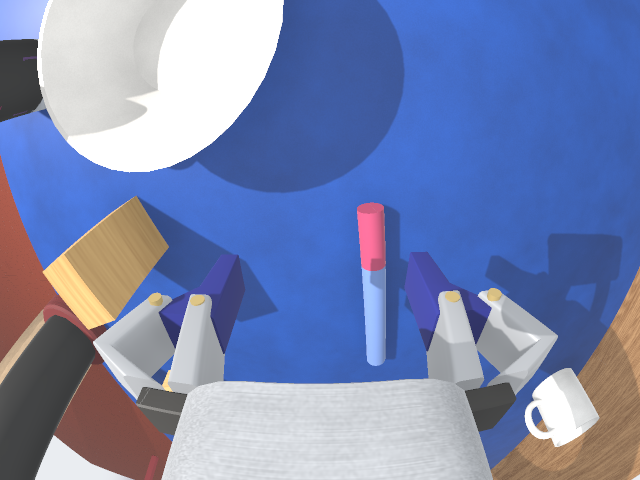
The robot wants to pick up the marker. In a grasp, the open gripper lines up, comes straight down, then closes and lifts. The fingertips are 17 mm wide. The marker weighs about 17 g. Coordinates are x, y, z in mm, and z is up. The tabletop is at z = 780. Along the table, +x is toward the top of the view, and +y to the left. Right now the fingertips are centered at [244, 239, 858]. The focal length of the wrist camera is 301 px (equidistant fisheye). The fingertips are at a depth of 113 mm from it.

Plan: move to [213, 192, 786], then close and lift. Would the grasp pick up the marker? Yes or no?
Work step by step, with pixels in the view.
Open fingertips: [348, 247] and [442, 245]
Their height above the table: 6 mm
Way in: clear.
The fingers overlap it by 10 mm from their tips.
Width at the pads: 16 mm
Once gripped, the pads press on it head-on.
Weight: about 17 g
Center of mass: [374, 298], 41 mm horizontally from the middle of where it's gripped
The pads can hold that.
Answer: Yes
